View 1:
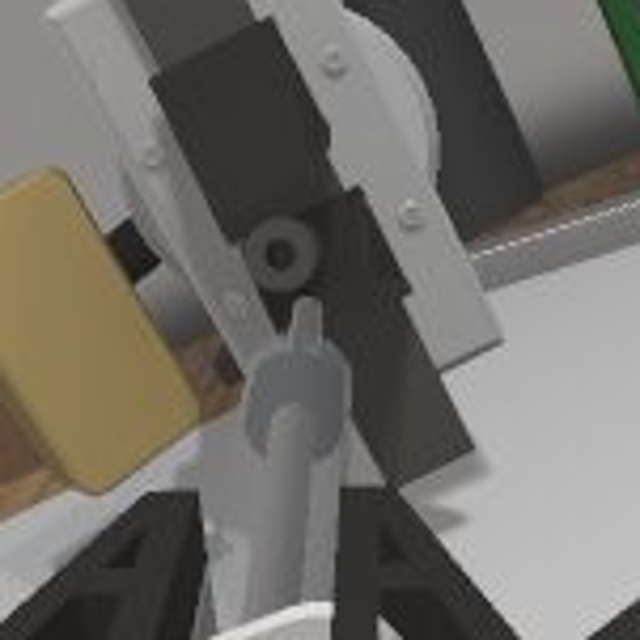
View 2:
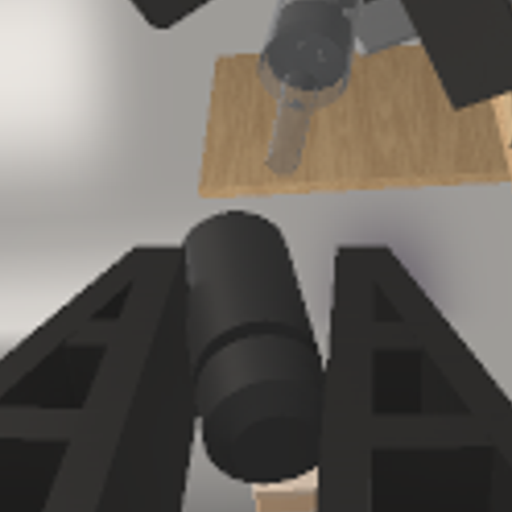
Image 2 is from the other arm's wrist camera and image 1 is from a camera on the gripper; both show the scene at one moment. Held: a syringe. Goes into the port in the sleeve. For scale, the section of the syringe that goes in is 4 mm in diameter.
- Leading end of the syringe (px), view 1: (308,309)
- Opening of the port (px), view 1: (280,254)
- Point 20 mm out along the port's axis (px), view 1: (266,260)
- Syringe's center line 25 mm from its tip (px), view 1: (295,411)
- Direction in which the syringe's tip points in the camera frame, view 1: [0.00, -0.49, 0.87]
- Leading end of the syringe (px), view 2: (282,163)
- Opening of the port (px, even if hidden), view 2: (233,259)
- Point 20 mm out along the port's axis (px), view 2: (210,155)
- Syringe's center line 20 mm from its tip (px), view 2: (305,63)
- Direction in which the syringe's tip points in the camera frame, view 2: [-0.08, 0.62, -0.78]
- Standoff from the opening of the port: 19.8 mm
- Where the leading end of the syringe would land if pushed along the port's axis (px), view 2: (316,266)
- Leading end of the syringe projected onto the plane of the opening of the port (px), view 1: (316,297)
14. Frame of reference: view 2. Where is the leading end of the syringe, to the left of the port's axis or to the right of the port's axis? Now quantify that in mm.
6.9 mm right
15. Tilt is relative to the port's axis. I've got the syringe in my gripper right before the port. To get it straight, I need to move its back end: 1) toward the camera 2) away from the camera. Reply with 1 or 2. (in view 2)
2
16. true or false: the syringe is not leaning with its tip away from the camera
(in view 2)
false
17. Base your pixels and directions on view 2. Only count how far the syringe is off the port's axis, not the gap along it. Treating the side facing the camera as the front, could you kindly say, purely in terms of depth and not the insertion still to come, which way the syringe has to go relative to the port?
Toward the front
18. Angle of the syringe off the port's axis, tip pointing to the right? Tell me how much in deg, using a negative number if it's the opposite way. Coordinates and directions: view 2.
-18
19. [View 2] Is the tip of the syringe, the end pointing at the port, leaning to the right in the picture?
No
